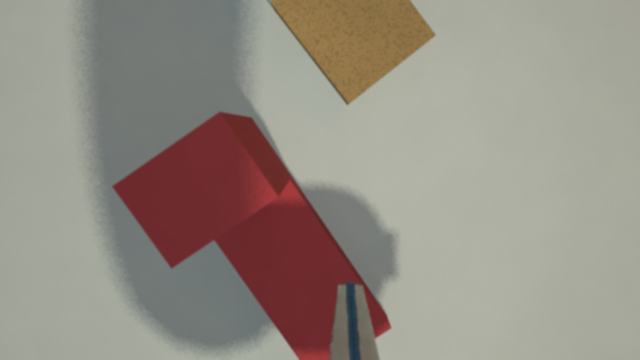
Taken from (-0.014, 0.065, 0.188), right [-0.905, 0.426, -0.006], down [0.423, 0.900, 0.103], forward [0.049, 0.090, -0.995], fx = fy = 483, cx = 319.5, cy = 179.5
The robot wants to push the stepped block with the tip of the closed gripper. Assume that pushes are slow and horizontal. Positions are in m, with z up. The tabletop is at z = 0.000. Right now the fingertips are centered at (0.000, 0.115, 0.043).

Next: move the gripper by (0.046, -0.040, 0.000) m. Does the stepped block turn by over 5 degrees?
Yes.
